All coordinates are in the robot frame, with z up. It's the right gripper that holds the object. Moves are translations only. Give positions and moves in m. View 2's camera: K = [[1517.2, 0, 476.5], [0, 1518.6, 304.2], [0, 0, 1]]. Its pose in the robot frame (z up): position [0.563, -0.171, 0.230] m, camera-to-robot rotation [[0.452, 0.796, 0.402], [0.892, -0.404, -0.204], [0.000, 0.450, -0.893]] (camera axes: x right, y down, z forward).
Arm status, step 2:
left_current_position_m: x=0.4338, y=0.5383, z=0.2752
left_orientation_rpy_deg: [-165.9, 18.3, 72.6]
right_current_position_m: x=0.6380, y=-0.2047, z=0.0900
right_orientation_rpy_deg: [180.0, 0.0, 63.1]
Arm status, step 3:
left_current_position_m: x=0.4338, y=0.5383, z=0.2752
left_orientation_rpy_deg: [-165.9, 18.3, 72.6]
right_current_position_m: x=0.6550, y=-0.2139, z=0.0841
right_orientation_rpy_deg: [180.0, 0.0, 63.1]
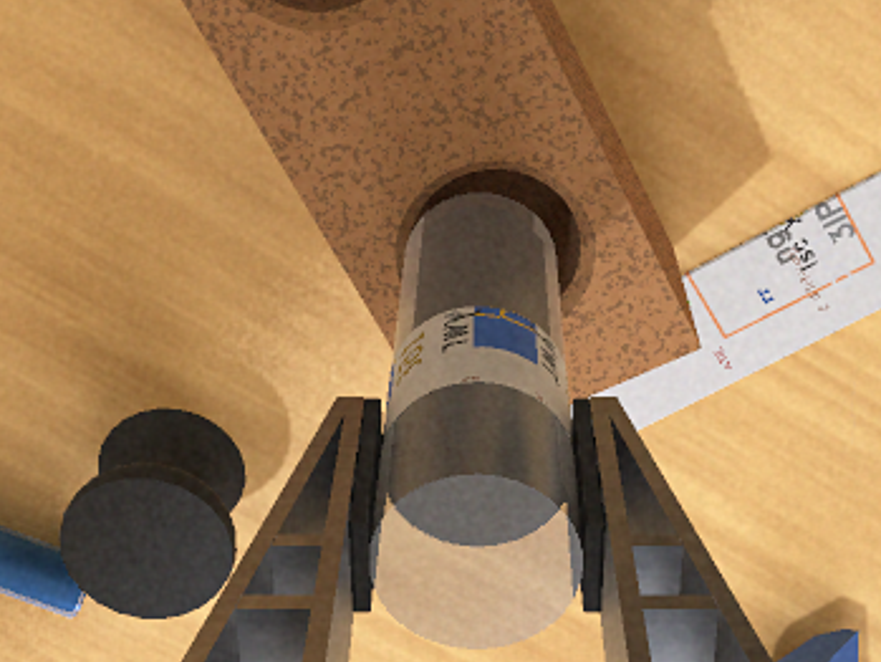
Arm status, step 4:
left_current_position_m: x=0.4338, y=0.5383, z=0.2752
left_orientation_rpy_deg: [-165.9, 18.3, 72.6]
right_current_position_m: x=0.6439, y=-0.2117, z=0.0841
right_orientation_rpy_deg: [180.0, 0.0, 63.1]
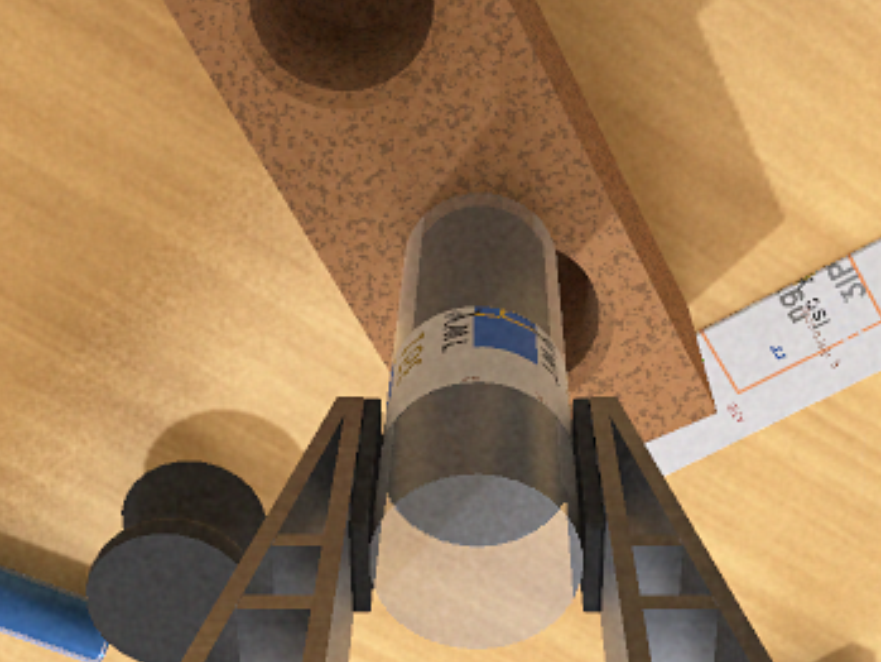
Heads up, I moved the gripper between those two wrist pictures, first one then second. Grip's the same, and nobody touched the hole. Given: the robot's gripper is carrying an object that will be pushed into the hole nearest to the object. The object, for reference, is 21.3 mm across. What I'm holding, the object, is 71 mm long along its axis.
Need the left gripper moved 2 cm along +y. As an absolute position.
x=0.4338, y=0.5583, z=0.2752
